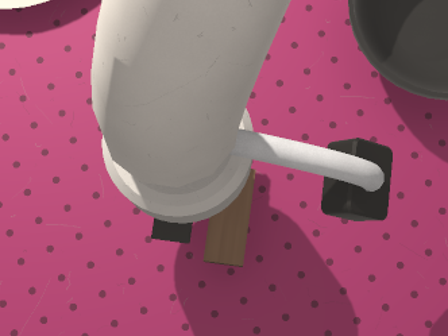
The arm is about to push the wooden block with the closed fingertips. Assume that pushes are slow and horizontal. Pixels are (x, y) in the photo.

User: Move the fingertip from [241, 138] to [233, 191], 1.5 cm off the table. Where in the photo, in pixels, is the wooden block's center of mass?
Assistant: [229, 216]

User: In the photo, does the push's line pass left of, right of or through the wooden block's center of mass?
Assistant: Through it

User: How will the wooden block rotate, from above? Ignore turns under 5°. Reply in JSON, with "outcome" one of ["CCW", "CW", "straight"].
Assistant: {"outcome": "straight"}
